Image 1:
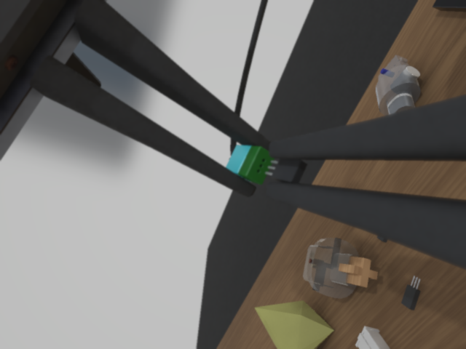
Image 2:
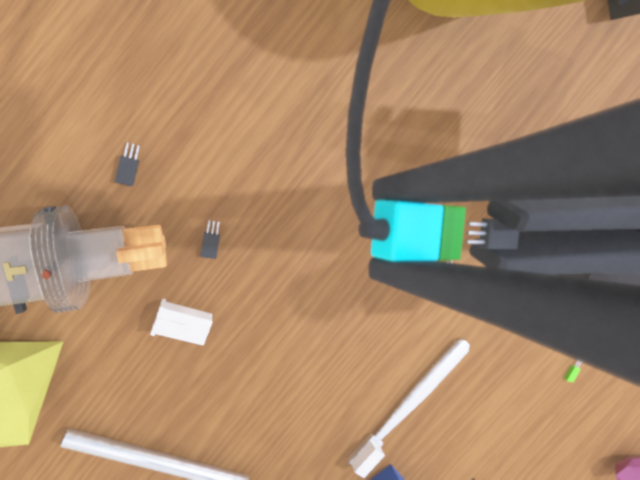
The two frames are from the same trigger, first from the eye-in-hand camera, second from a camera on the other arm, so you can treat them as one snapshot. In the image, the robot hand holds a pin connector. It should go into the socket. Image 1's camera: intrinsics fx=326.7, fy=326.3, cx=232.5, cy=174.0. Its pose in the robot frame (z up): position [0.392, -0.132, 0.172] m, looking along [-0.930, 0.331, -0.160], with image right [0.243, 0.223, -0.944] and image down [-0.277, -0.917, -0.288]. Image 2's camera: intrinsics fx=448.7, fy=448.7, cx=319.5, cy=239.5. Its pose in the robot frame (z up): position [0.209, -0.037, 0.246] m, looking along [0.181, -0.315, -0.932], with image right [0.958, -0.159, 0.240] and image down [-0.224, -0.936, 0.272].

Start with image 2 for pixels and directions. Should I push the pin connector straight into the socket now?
Yes. It's lined up and straight, so guide it straight in.
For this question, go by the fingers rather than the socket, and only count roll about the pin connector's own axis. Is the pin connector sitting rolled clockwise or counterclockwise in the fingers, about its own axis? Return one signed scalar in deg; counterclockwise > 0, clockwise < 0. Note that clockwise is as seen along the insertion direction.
-23
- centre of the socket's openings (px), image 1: (261, 165)
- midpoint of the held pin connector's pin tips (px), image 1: (269, 167)
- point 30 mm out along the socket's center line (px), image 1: (304, 173)
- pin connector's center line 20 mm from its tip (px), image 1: (298, 172)
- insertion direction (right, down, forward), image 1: [-0.41, -0.12, 0.90]
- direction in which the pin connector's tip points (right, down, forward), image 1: [-0.41, -0.12, 0.90]
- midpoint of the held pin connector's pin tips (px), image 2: (467, 232)
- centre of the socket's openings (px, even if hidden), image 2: (451, 232)
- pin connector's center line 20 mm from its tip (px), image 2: (512, 234)
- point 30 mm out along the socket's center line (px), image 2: (519, 234)
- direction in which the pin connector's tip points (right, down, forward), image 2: [-0.85, -0.02, -0.52]
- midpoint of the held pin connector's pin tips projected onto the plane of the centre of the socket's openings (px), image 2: (451, 232)
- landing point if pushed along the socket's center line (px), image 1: (261, 165)
